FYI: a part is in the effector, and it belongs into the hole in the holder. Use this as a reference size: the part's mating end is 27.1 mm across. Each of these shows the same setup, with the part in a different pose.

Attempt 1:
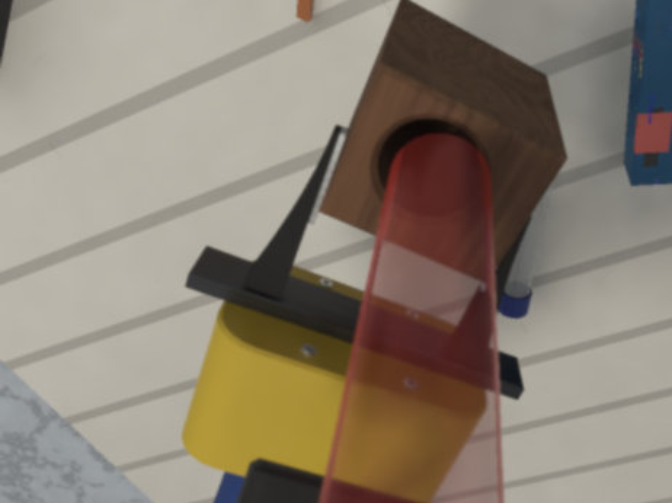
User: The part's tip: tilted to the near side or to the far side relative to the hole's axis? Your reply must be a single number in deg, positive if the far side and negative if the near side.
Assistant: 0

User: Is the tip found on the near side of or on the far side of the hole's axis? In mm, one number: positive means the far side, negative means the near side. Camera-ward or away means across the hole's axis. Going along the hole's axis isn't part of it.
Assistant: -2

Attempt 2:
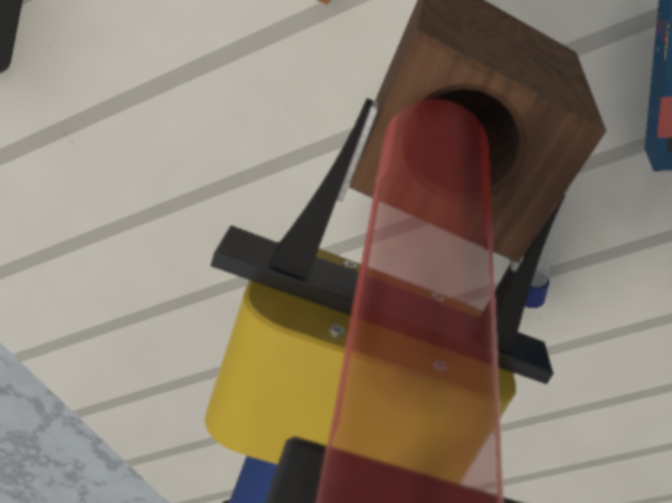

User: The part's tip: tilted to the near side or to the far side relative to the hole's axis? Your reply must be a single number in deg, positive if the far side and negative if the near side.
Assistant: -5

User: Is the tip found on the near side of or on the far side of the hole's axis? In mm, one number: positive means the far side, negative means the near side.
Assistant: -3

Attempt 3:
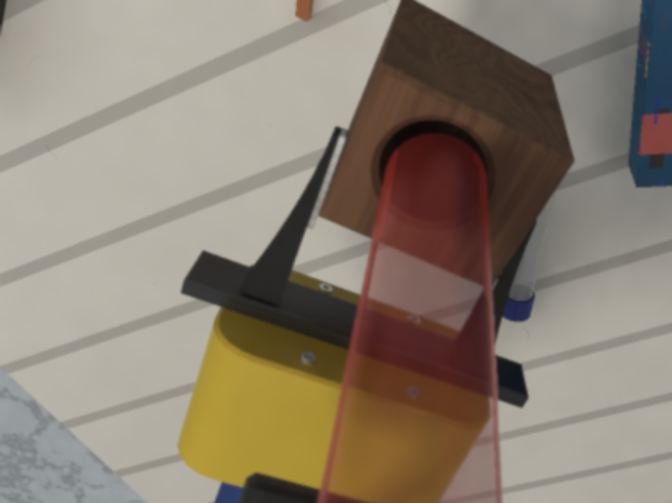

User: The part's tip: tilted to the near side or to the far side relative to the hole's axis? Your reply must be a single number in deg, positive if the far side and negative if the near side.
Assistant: 0

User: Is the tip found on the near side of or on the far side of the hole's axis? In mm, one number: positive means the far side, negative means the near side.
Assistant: 0

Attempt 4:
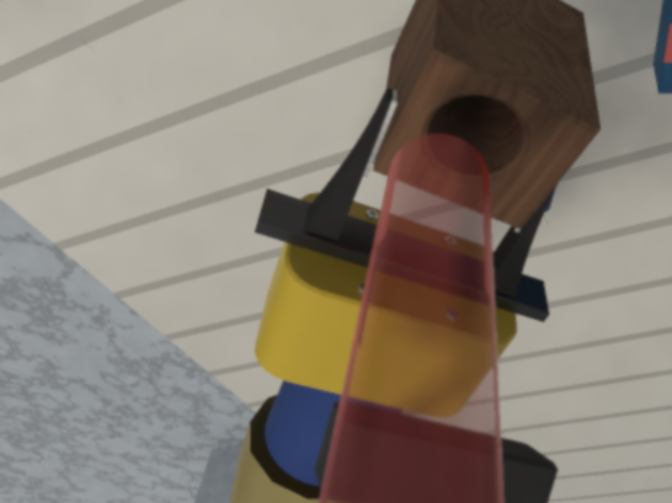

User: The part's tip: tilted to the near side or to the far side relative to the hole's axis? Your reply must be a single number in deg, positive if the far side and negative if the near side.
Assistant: 14

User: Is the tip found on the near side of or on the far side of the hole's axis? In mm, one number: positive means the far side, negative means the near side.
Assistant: -10
